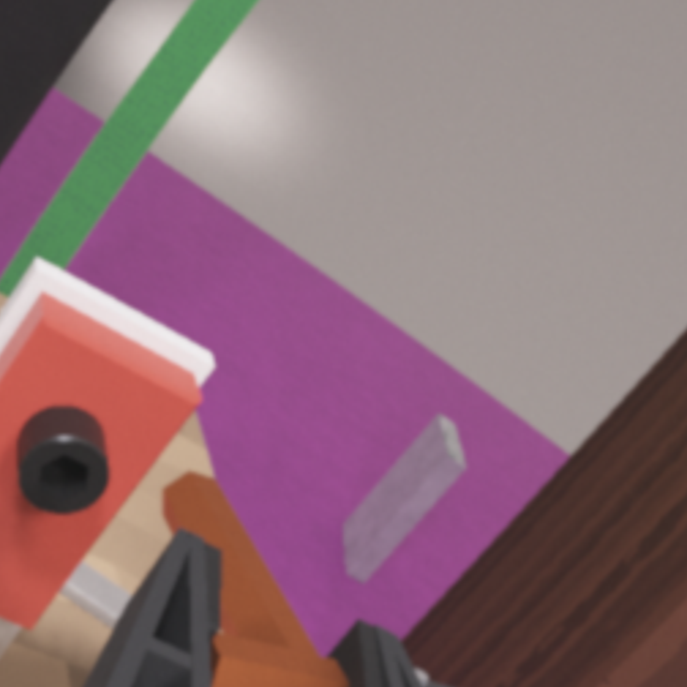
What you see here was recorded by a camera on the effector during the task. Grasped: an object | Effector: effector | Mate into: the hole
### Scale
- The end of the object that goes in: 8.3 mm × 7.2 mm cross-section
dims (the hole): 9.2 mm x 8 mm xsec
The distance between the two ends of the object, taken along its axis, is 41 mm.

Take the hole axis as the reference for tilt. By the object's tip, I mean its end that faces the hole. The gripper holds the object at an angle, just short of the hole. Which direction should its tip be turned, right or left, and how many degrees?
Right, 11 degrees
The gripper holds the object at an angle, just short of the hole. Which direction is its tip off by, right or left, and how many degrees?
Left, 11 degrees
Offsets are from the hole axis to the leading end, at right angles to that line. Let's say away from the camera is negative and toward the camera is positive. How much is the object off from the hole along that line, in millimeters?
+23.5 mm
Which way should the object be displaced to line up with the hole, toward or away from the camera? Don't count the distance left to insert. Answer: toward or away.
away
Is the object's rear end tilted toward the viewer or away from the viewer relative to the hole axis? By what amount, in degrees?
3° away
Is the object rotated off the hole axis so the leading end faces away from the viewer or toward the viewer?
Toward
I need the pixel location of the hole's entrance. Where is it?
[64, 477]
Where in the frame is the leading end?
[187, 494]
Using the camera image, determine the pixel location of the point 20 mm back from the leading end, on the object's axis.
[240, 590]
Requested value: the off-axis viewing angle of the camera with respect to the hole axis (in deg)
33
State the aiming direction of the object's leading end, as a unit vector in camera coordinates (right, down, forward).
[-0.39, -0.63, 0.67]
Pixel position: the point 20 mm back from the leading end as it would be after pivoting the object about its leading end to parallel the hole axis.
[208, 590]
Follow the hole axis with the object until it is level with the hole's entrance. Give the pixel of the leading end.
[154, 338]
